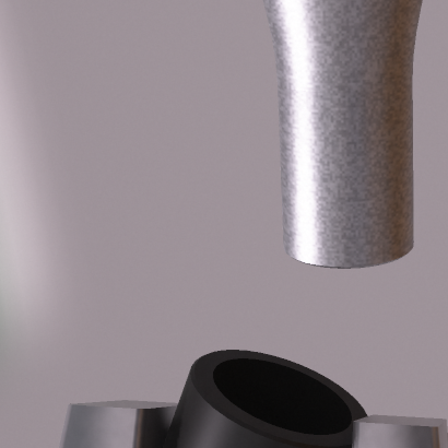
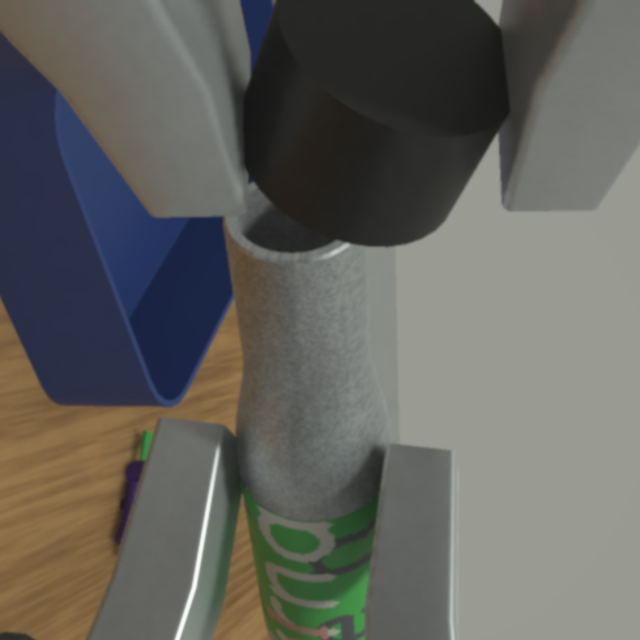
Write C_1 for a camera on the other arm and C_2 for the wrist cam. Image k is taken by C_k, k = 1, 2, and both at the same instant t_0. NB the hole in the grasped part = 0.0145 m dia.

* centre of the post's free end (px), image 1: [348, 246]
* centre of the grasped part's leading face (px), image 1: [283, 394]
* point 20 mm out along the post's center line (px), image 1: [352, 423]
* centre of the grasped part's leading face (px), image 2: [348, 157]
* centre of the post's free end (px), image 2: [294, 214]
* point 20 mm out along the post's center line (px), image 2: [278, 21]
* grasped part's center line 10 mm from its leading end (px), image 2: [390, 65]
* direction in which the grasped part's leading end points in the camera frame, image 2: [-0.34, 0.52, 0.78]
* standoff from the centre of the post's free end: 1.26 cm
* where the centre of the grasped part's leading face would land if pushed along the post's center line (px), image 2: [352, 273]
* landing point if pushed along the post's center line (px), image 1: [278, 273]
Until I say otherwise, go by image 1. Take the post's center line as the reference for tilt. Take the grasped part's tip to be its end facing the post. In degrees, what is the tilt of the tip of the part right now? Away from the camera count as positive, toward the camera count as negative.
+4°
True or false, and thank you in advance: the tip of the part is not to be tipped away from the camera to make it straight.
True
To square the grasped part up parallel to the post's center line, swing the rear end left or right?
right
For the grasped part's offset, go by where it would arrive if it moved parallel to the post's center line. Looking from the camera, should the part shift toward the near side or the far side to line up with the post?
Far side
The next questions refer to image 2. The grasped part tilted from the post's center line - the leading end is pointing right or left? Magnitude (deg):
left, 20°
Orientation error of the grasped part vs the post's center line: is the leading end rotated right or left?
left
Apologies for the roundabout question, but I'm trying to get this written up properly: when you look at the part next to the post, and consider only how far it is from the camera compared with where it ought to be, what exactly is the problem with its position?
It's too close to the camera
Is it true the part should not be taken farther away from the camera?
No
